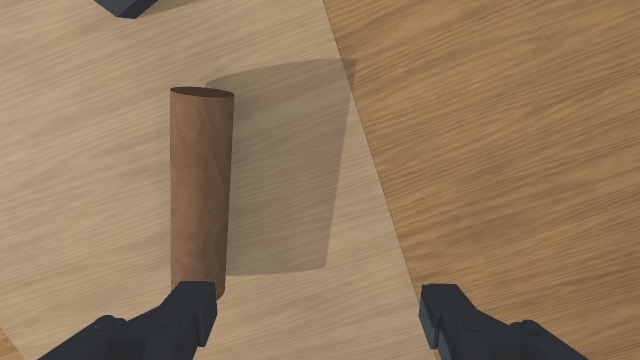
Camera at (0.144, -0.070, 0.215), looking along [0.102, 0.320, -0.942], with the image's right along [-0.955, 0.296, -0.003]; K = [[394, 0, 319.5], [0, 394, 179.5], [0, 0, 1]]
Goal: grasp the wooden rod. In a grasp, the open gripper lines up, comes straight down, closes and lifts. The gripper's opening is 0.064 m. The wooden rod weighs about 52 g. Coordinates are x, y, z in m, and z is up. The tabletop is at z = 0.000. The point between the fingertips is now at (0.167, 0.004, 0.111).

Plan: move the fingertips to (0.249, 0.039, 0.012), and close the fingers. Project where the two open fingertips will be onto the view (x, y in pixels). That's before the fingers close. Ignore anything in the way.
(152, 276) and (259, 278)

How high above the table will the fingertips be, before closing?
0.012 m

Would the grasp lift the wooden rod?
Yes.

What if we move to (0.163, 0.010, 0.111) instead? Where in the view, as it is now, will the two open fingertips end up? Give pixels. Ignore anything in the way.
(238, 310) and (439, 312)

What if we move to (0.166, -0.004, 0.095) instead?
(222, 251) and (407, 253)
